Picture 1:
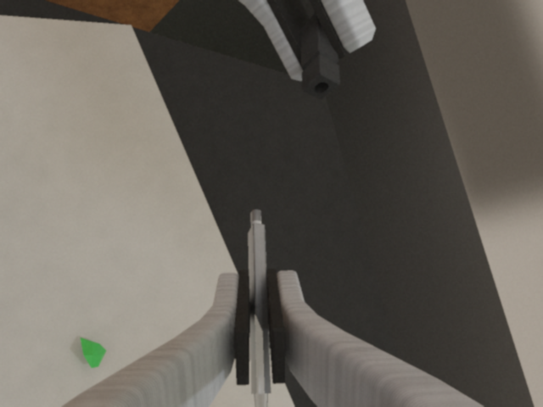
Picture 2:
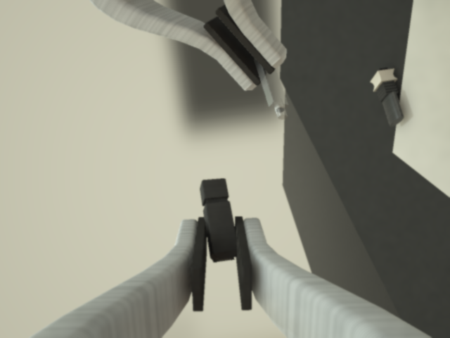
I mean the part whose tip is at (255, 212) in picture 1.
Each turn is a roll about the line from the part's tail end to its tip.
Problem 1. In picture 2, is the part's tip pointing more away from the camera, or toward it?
Toward

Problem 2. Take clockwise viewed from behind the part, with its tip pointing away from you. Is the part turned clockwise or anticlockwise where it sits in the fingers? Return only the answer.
Clockwise

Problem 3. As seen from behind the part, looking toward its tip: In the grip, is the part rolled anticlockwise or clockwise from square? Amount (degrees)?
13° clockwise
